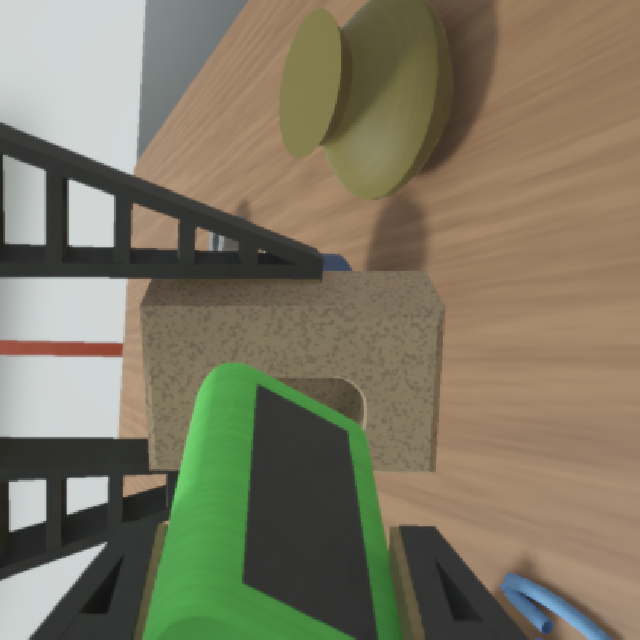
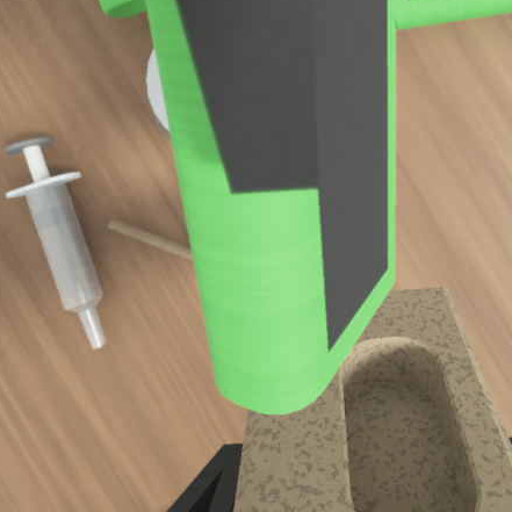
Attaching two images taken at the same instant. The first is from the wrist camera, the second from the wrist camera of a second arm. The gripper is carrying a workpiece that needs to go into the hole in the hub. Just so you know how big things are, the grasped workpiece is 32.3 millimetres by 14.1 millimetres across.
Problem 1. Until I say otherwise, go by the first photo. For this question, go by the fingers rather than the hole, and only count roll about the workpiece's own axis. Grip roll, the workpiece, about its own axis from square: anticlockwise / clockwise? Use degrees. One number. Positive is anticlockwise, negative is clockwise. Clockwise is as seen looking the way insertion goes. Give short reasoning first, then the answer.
Across its tip, its midline runs from (208, 381) to (354, 458)
Square in the fingers, that would run from (198, 419) to (367, 421)
So it's rolled about 30° clockwise
Answer: -30

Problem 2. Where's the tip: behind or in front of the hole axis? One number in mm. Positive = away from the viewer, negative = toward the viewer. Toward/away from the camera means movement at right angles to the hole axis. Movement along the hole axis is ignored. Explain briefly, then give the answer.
The first photo: tip at (282, 420), hole at (281, 413)
The second photo: tip at (315, 321), hole at (400, 419)
Let g be the gap along the axis, d the offset away from the first photo's camera, and s the offset to the right in the first photo
s ≈ 0.1 mm
In the first photo it looks 1.2 mm out along the axis: 0.56 g + 0.83 d = 1.2
In the second photo it looks -11.7 mm across the axis (right is positive): 0.98 d - 0.17 s = -11.7
Solving: g = 19.8 mm, d = -11.9 mm
Answer: -11.9

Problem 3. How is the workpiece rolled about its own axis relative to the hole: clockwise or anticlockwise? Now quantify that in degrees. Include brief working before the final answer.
Across its tip, its midline runs from (208, 381) to (354, 458)
Matched to the hole, that would run from (198, 419) to (367, 421)
So it's rolled about 30° clockwise
Answer: Clockwise, 30 deg

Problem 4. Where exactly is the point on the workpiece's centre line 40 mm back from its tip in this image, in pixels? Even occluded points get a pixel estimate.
(281, 611)

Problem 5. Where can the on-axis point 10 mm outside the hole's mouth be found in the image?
(282, 443)

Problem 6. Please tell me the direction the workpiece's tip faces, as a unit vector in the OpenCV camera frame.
[0.06, -0.26, 0.96]

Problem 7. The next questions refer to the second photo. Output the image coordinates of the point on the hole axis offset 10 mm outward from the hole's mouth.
(401, 369)

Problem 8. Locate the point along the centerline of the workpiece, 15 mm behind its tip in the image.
(308, 227)

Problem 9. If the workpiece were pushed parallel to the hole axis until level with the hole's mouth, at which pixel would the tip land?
(323, 426)

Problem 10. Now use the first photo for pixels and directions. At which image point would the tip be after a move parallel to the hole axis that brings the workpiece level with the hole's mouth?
(281, 364)
